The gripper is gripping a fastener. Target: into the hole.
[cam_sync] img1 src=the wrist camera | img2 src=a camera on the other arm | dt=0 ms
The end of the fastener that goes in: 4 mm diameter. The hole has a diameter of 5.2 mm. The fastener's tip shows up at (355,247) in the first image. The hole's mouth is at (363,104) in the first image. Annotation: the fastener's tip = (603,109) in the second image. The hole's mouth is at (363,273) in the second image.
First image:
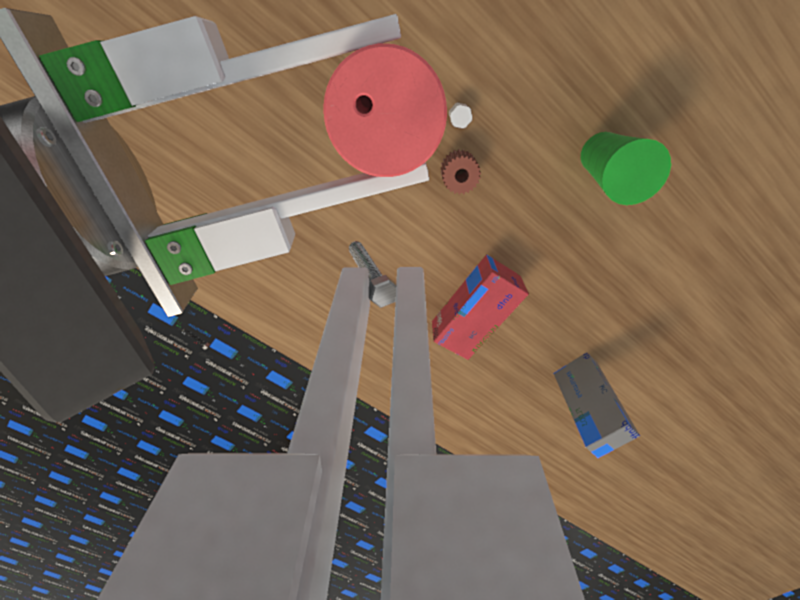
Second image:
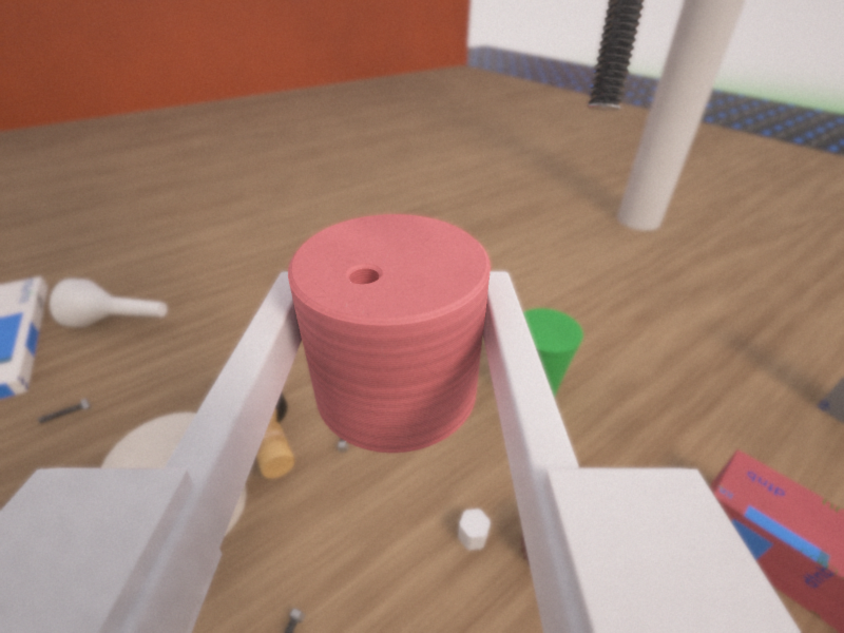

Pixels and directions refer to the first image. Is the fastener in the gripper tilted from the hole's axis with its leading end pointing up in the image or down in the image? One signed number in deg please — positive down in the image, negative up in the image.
-1

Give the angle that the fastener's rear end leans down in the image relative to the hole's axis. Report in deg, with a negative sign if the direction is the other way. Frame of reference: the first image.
1

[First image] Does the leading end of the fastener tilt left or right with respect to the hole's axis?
left

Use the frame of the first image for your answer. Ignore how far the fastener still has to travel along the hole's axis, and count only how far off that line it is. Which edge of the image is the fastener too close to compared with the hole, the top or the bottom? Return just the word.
bottom

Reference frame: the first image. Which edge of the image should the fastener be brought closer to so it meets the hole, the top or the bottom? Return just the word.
top
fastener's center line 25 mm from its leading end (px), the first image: (383,292)
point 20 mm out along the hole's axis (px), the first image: (356,114)
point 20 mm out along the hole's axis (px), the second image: (352,157)
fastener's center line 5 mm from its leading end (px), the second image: (613,61)
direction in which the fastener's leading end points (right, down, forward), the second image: [-0.10, 0.94, 0.33]
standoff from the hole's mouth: 28.6 mm
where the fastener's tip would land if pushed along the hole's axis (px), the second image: (557,302)
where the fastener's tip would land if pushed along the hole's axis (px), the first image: (364,212)
